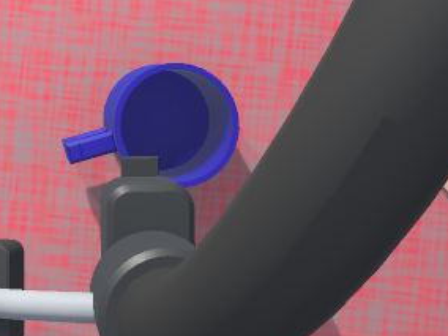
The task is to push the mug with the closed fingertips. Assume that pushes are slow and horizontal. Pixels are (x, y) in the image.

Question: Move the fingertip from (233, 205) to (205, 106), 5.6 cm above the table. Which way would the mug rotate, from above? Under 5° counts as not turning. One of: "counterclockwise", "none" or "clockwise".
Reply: counterclockwise

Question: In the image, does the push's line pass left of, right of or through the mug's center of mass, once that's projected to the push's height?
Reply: Right of it

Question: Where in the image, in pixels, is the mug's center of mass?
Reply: (155, 124)

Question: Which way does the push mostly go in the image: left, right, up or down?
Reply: up
